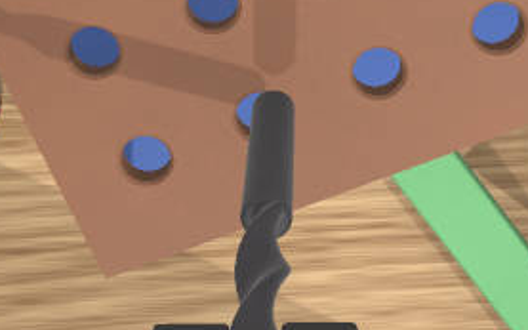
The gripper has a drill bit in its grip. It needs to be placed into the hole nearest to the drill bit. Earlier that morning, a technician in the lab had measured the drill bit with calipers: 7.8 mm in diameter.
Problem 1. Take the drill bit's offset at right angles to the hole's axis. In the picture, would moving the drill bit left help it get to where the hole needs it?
Yes
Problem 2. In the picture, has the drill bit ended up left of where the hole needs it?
No
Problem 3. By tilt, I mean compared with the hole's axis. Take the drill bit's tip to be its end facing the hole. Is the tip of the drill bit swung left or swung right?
It's swung right.
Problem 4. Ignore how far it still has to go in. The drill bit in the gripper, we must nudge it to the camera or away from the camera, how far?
Away from the camera, 4.5 mm.
